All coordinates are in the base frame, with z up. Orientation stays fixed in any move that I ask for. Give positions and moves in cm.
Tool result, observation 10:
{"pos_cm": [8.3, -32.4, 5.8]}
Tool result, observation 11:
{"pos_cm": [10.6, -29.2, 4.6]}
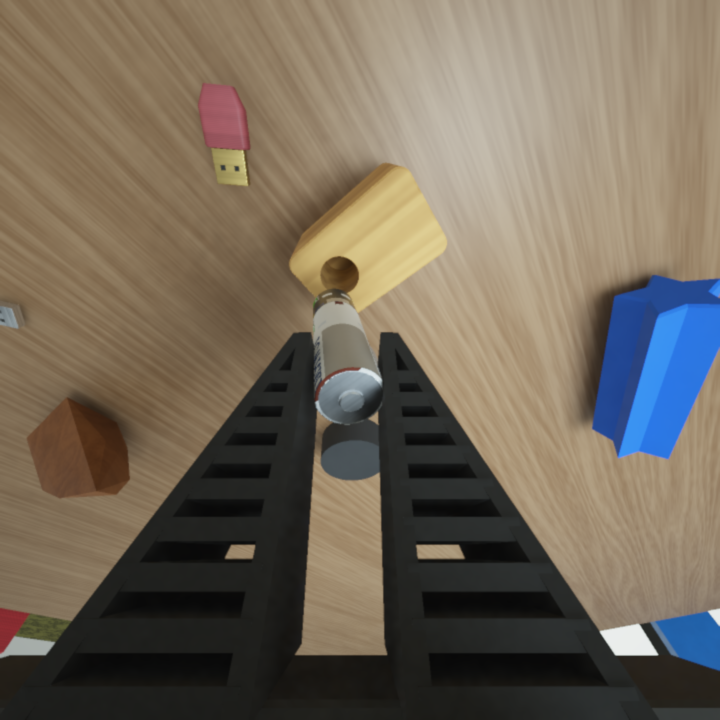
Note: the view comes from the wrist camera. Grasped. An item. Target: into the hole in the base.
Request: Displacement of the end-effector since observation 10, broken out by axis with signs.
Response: [2.3, 3.2, -1.2]
